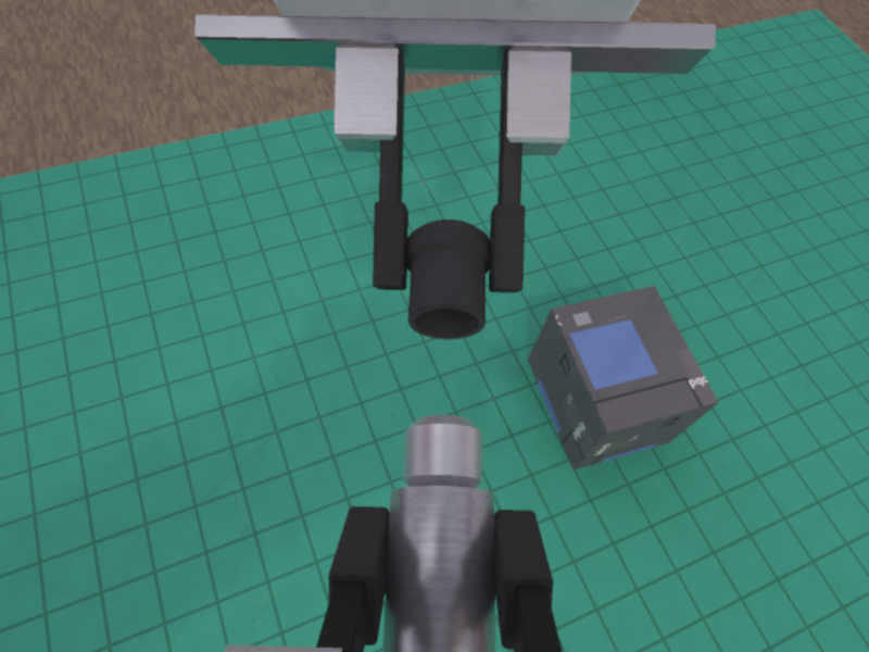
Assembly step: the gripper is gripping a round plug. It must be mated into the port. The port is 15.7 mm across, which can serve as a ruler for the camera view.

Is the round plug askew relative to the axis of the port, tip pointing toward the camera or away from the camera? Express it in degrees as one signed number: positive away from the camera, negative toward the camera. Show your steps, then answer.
If it were straight, the round plug would be seen about 73° from end-on
It's seen about 76° from end-on
Its tail end leans 76 - 73 = 3° away from the camera, so its tip points toward the camera
Answer: -3
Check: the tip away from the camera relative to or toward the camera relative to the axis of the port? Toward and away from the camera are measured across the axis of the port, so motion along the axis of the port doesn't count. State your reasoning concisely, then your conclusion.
Tip at (443, 421), port at (446, 323)
Gap along the axis ≈ 29.2 mm
Pushed straight in, it lands at (446, 293)
Its miss has a component of 29.9 px toward the camera
Scale that way ≈ 1.98 px/mm
Offset = 29.9 / 1.98 = 15.1 mm
Answer: toward
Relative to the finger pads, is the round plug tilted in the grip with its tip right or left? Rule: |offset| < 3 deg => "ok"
ok
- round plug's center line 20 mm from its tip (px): (441, 526)
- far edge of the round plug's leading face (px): (443, 428)
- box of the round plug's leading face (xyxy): [417, 414, 470, 428]
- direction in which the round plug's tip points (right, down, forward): [0.02, -0.92, 0.38]
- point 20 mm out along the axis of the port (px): (444, 402)
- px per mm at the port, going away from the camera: 1.8
